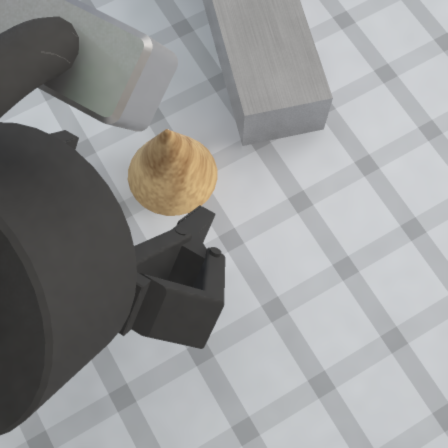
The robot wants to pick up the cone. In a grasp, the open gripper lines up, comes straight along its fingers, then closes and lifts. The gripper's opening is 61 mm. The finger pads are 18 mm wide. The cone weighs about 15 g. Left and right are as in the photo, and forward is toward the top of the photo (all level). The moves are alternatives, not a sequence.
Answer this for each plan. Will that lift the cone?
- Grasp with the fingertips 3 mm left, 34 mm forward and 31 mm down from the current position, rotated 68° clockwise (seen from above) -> No.
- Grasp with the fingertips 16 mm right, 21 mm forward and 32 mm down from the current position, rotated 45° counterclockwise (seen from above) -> No.
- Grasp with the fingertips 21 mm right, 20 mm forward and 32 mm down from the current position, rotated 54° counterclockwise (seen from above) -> No.
